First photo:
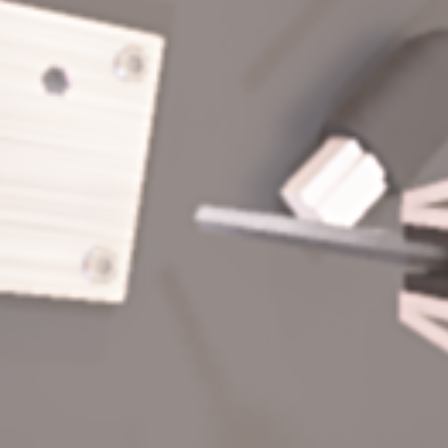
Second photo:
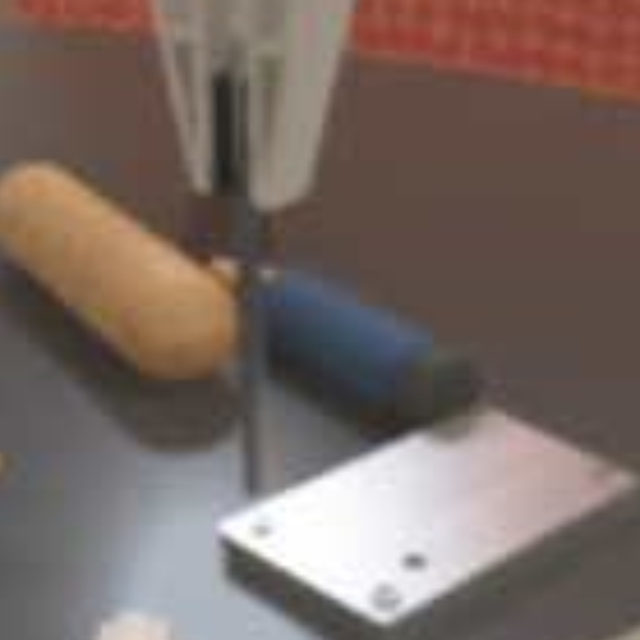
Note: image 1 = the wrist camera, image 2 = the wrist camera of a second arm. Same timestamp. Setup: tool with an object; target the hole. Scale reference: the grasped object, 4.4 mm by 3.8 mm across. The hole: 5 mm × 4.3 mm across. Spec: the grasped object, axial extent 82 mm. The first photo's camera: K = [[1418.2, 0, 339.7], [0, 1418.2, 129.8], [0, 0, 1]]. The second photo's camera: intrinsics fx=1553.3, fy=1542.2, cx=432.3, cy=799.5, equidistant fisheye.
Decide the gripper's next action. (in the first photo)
Roll the object 9 degrees clockwise, as seen from its tail end. Move the object 19.5 mm toward the top of the picture and 20.2 mm to the near side. Then push it straight in.
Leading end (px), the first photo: (206, 217)
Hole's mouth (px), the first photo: (56, 80)
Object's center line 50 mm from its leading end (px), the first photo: (404, 249)
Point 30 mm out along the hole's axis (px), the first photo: (147, 81)
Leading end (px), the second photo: (256, 491)
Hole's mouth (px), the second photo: (413, 561)
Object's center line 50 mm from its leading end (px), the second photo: (247, 229)
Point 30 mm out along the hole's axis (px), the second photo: (416, 418)
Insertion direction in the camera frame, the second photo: [-0.03, 0.74, 0.67]
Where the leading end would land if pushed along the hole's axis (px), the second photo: (260, 567)
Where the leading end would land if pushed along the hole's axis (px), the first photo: (156, 210)
